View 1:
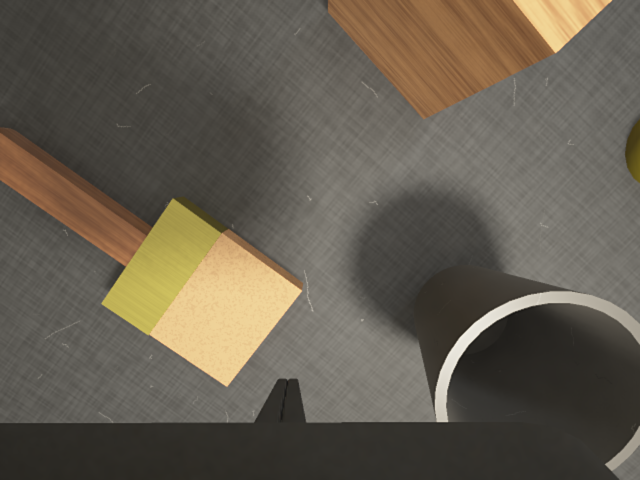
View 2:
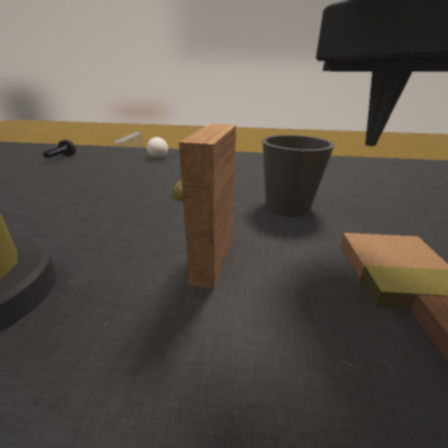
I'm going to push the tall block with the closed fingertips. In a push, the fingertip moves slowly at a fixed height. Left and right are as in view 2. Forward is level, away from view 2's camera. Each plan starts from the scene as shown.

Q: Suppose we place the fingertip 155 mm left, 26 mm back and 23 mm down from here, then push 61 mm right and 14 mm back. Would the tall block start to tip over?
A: Yes.

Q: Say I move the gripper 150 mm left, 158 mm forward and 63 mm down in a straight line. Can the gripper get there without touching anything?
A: No

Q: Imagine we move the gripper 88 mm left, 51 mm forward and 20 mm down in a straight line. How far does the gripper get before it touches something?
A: All the way
